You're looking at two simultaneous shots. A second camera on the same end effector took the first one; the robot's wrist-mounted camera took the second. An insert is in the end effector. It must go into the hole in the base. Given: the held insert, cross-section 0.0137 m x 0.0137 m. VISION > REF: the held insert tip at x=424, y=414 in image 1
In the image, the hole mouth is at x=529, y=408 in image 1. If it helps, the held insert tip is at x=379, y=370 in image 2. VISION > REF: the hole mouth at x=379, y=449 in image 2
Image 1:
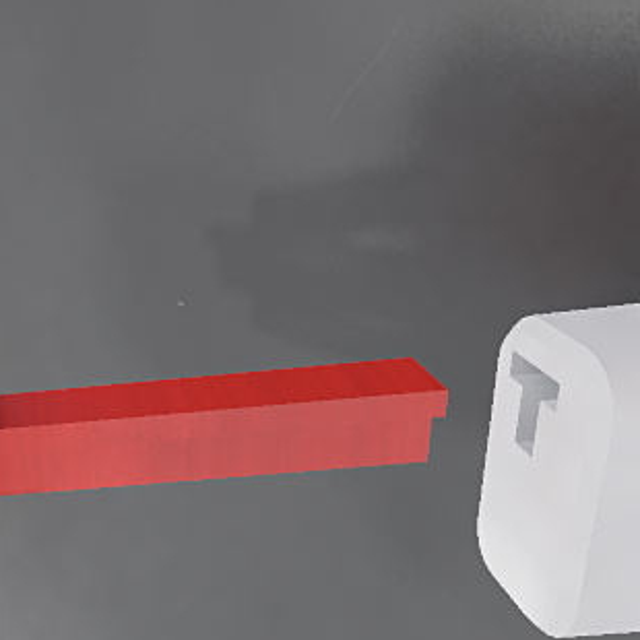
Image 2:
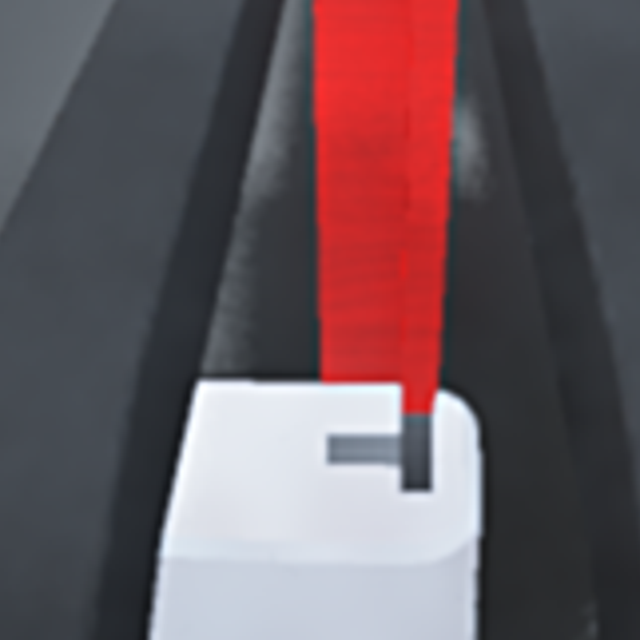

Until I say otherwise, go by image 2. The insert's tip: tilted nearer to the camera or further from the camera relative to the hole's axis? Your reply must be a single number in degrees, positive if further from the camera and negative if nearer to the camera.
0

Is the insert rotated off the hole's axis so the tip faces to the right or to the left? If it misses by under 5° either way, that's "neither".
neither

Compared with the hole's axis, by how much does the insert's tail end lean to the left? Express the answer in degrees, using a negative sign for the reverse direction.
-1

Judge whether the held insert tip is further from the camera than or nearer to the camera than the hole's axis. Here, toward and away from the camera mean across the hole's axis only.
further
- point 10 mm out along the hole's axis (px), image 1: x=459, y=416
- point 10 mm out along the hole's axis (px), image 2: x=378, y=402
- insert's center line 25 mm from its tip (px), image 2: x=381, y=231
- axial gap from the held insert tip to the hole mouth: 14 mm
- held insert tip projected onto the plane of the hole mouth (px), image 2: x=380, y=439
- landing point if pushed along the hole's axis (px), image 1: x=523, y=404

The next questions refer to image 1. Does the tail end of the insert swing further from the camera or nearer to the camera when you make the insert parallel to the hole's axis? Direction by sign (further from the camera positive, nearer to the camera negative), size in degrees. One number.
1

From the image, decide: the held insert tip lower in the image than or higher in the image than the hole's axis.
higher
